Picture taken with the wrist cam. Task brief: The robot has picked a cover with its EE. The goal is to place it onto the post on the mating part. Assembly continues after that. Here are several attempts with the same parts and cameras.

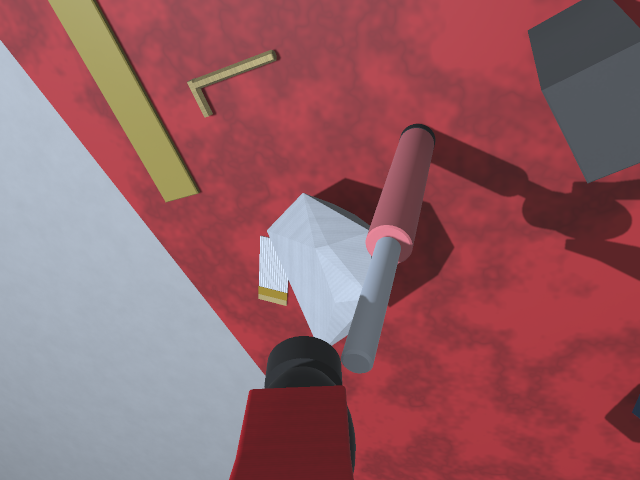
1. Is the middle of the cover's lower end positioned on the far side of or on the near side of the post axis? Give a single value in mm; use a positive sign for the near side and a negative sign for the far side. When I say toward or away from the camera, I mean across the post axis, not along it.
-3.7
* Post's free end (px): (356, 363)

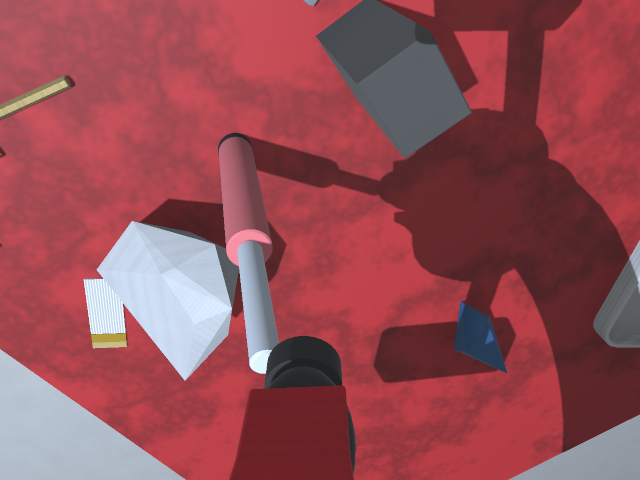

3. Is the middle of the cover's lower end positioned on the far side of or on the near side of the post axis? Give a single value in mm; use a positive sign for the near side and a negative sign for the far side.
-1.0
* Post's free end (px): (266, 364)
